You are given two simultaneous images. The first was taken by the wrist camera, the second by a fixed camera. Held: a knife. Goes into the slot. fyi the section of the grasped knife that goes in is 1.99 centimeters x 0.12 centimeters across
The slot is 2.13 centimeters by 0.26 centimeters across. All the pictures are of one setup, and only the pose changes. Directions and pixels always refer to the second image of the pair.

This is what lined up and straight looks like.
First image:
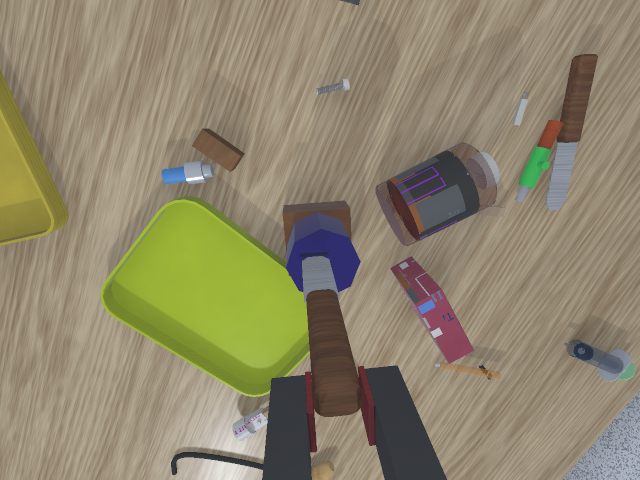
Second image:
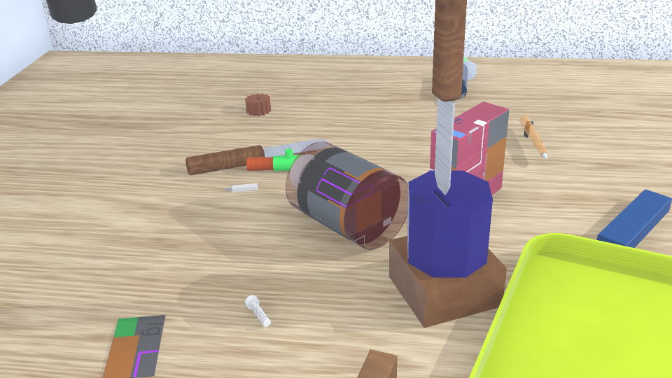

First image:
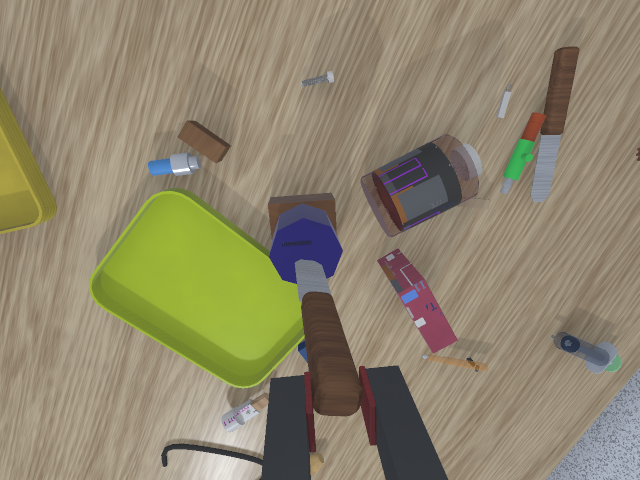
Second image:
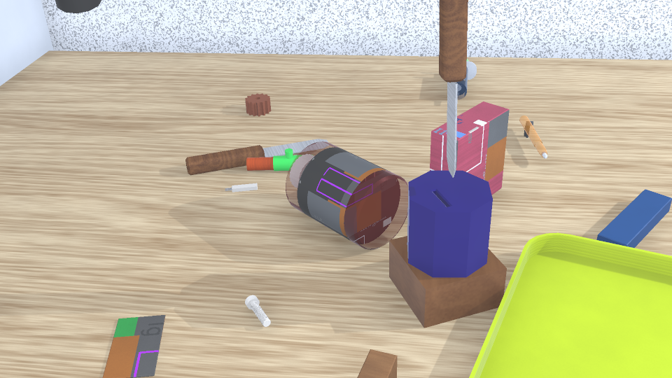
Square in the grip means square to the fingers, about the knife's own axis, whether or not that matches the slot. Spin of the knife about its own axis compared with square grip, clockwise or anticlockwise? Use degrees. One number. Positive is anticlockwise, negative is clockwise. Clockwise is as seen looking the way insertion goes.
-13
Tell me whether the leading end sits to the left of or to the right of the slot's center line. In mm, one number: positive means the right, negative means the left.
5.5

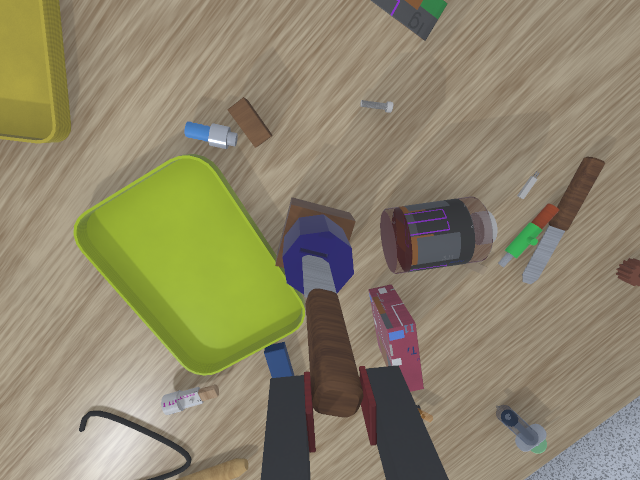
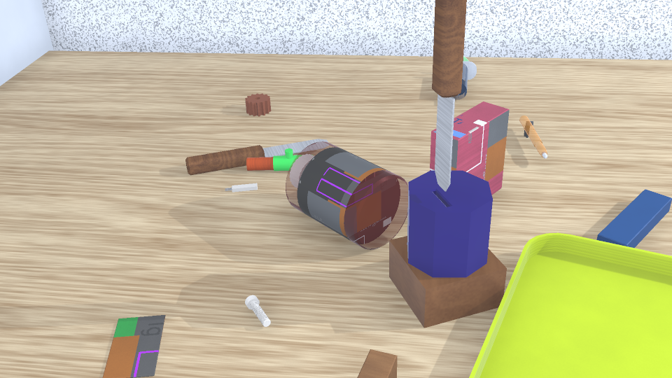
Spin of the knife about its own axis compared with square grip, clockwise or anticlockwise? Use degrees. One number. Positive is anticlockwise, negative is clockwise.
-19
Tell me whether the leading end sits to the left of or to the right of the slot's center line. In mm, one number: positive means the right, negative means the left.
-0.1

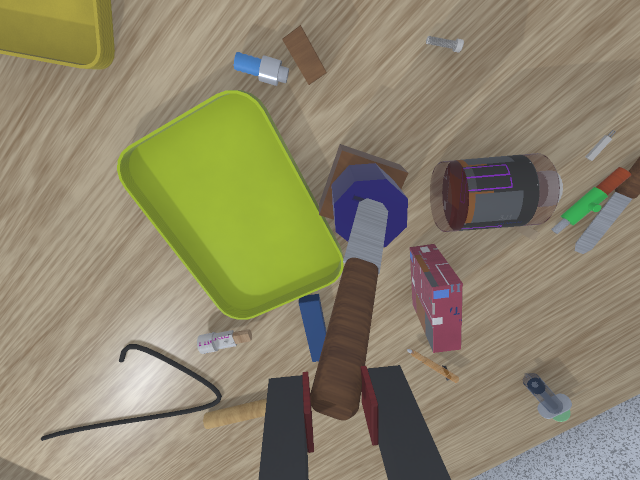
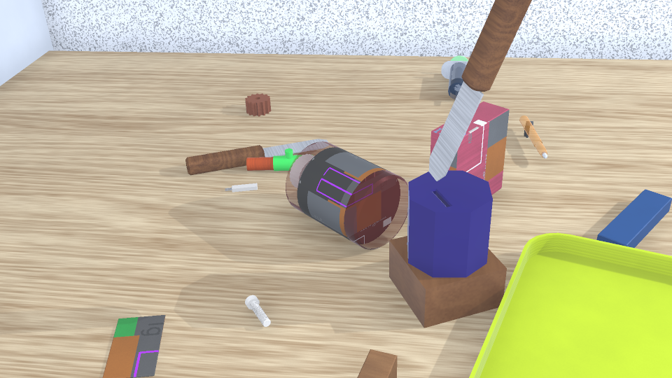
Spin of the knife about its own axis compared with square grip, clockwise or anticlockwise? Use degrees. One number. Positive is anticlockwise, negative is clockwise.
-15
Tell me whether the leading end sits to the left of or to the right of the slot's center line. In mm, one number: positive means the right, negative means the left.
-6.0

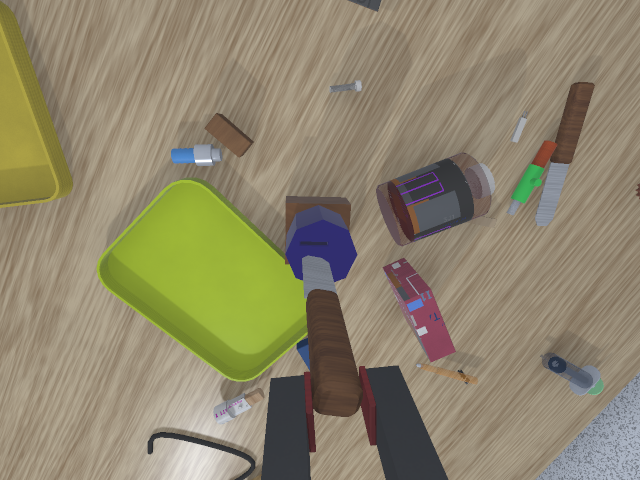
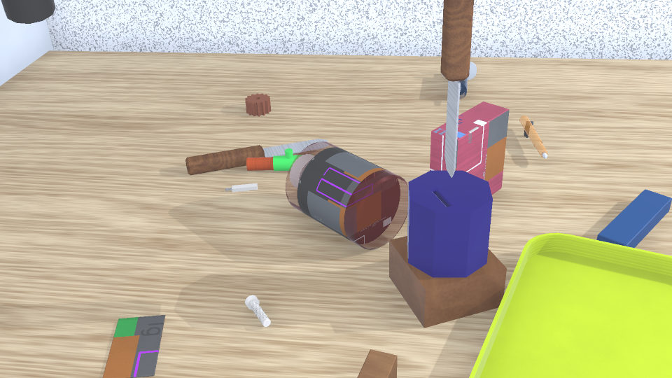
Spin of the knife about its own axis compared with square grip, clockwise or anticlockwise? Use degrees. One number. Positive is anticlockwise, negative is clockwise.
-16
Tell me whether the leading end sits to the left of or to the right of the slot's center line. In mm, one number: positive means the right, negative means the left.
4.3

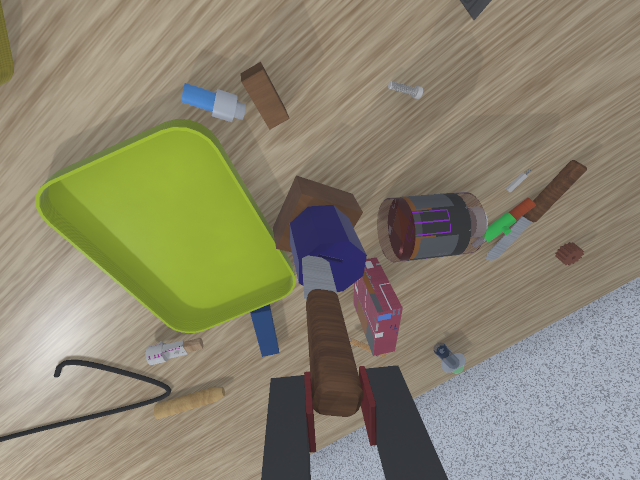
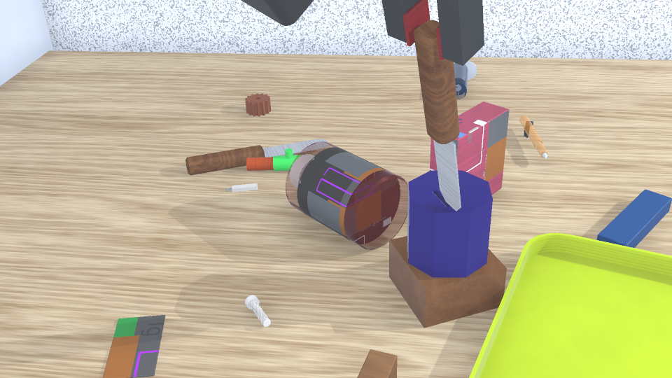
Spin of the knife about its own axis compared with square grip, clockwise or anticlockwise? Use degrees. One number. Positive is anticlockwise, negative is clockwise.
-15
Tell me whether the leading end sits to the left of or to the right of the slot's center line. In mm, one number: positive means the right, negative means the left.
6.5
